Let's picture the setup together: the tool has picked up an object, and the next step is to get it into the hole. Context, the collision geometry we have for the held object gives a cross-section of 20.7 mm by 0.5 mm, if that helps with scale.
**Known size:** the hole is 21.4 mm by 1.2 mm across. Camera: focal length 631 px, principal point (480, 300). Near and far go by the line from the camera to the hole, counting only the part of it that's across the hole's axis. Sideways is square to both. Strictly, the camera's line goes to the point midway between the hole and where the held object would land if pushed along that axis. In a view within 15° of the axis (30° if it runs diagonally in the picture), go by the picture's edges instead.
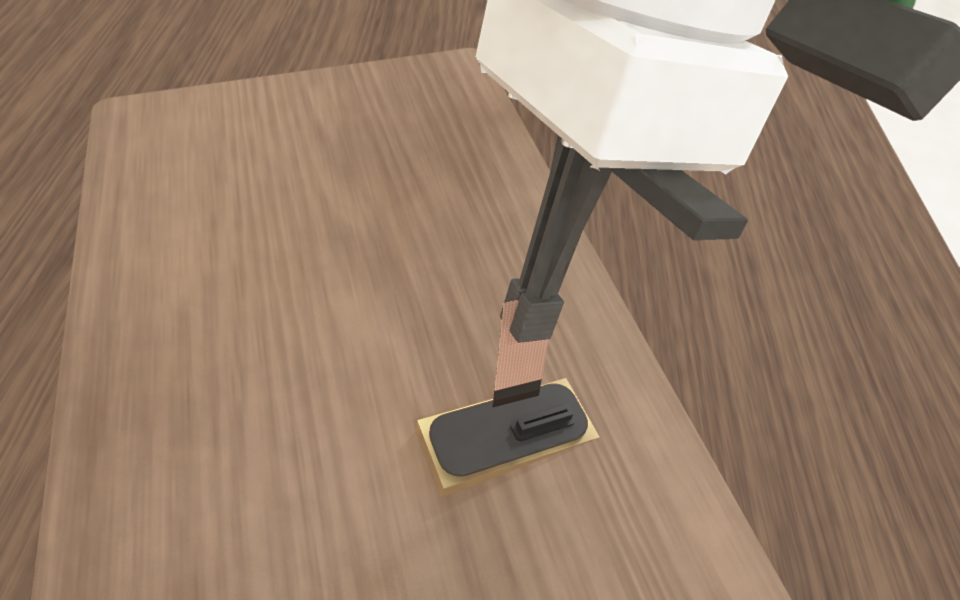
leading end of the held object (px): (515, 401)
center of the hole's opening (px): (546, 416)
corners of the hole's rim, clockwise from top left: (523, 421), (566, 408), (567, 411), (524, 424)
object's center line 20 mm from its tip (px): (520, 366)
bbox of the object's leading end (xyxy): [493, 395, 538, 407]
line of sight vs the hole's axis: 34°
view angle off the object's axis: 42°
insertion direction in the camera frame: [-0.14, 0.65, 0.75]
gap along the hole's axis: 17.2 mm
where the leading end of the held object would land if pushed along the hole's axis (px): (508, 422)
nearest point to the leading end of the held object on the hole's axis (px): (554, 395)

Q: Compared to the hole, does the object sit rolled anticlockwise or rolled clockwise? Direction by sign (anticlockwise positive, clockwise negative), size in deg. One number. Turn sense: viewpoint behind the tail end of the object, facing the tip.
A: -2

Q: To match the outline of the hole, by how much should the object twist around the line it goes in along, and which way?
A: Anticlockwise, 2°.

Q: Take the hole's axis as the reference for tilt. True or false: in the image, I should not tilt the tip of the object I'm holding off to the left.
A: False

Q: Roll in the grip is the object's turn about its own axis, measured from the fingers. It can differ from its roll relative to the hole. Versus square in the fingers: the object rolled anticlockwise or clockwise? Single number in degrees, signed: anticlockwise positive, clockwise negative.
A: -2

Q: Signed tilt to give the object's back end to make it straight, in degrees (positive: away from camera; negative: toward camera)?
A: -7°

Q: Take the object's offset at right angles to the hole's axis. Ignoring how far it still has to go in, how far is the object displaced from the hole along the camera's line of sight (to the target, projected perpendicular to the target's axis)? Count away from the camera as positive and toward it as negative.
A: -9.9 mm

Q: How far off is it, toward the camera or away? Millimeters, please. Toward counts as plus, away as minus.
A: +9.9 mm
